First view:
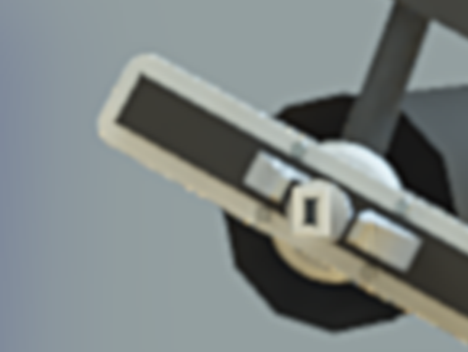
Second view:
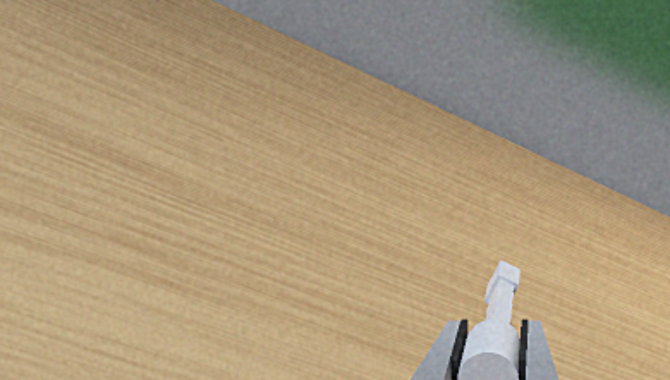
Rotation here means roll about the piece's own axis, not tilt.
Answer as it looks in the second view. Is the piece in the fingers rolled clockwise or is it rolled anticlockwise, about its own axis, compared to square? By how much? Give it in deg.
clockwise, 27°

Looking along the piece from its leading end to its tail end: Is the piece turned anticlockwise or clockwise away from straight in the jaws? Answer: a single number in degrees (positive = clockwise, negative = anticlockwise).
-27

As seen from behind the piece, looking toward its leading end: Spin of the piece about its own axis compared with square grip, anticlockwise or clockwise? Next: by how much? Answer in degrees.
clockwise, 27°

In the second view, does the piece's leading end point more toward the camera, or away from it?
away

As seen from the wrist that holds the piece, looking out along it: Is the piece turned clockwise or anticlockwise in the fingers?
clockwise
